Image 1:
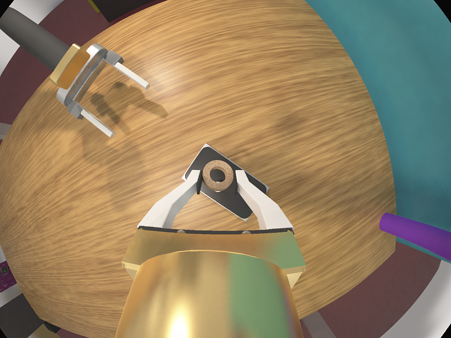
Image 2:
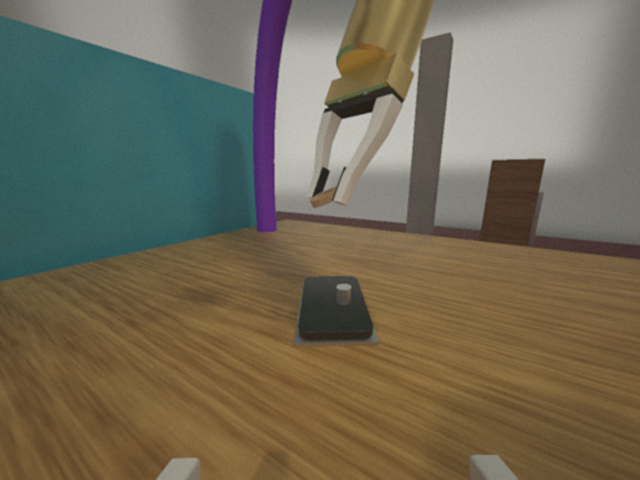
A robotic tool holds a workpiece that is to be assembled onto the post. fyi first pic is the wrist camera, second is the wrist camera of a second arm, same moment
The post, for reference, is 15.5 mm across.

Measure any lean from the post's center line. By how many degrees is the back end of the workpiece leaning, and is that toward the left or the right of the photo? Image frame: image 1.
10°, toward the right.
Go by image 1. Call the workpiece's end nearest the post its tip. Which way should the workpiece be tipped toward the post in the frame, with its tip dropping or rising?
rising
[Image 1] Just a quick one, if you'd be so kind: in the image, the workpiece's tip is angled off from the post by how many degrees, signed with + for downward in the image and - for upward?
+22°
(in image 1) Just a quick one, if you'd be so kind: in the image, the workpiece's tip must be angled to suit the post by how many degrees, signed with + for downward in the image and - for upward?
-22°
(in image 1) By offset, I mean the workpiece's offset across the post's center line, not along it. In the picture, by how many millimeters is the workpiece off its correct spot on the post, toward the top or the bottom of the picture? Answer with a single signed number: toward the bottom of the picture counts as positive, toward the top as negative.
-20 mm
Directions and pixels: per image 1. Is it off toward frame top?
Yes
